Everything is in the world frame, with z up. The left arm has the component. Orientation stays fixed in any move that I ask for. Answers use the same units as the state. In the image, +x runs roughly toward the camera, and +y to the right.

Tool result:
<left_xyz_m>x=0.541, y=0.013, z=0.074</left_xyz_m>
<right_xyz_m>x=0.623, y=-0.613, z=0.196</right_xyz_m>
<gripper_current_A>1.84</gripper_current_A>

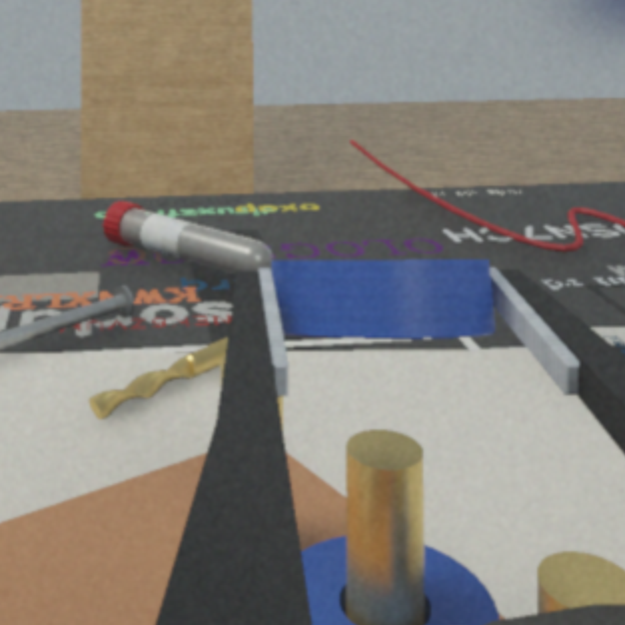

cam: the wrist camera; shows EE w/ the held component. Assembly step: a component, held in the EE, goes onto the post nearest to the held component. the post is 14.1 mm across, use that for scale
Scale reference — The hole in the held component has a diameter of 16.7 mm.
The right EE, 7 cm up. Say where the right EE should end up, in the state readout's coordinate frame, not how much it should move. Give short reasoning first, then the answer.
Now at x=0.623, y=-0.613, z=0.196
Move by x=0.000, y=0.000, z=0.070
x: 0.623 + 0.000 = 0.623
y: -0.613 + 0.000 = -0.613
z: 0.196 + 0.070 = 0.266
Answer: x=0.623, y=-0.613, z=0.266
